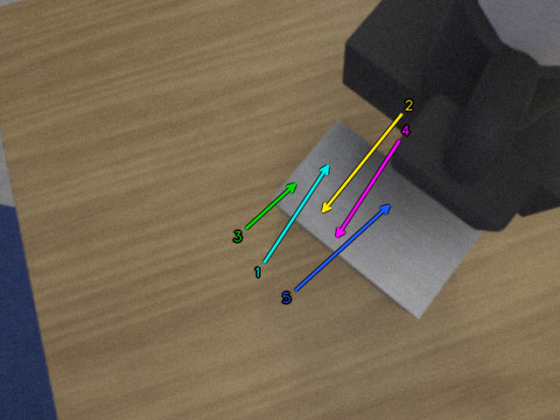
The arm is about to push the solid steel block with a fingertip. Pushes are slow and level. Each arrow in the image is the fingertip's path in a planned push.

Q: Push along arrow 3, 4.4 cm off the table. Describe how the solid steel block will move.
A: It slides, and turns clockwise by about 15° (seen from above).
